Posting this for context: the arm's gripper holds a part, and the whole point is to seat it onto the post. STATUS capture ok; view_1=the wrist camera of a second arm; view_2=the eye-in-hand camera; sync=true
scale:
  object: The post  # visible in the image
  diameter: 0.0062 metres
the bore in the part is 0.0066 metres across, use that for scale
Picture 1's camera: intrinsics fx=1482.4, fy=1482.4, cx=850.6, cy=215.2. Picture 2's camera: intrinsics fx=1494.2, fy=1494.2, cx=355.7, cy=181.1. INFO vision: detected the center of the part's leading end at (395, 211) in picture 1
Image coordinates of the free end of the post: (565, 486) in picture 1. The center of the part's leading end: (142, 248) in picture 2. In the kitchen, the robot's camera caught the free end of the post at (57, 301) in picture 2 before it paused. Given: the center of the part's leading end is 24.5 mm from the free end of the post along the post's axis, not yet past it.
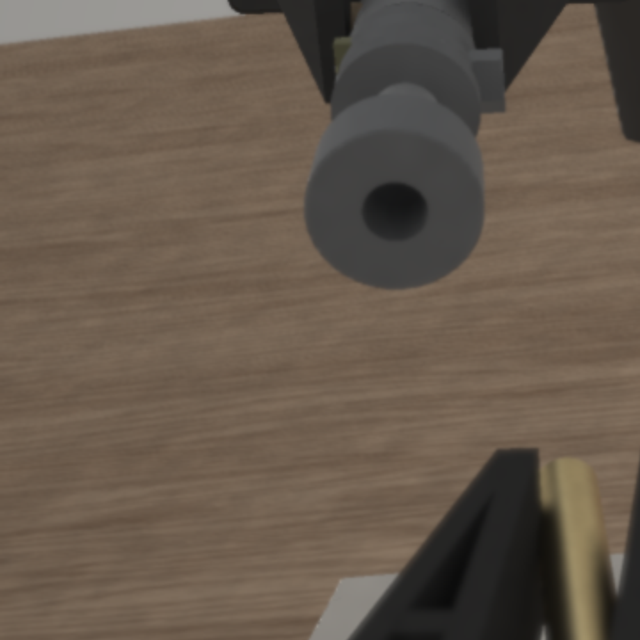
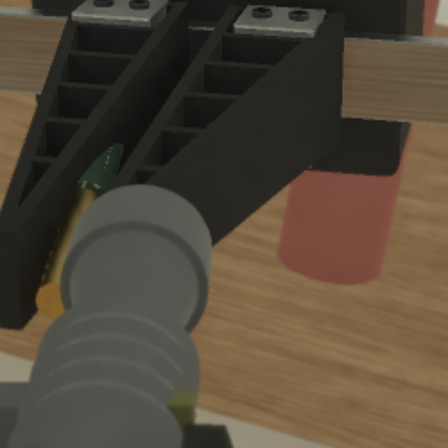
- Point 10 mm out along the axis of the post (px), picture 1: (558, 434)
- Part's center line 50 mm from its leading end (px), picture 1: (410, 73)
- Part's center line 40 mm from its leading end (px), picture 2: (111, 402)
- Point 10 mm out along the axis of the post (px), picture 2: (48, 332)
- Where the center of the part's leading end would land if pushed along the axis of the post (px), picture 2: (154, 178)
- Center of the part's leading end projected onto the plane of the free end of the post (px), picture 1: (385, 311)

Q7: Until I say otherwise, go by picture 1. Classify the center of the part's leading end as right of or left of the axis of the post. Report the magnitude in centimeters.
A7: Left, 1.56 cm

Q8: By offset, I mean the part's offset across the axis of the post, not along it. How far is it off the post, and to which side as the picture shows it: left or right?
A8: 15.6 mm to the left

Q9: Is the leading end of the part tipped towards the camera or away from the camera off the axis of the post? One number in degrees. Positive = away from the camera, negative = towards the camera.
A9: 0.8

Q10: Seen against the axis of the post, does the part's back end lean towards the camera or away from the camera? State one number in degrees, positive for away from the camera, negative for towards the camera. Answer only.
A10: -0.8

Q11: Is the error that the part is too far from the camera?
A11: No

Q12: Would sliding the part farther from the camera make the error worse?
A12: No

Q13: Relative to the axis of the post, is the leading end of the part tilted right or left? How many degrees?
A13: Left, 0.4 degrees

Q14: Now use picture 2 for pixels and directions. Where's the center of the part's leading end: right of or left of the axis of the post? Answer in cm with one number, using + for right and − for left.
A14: 0.97

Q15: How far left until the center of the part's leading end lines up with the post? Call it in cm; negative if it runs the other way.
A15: 0.97
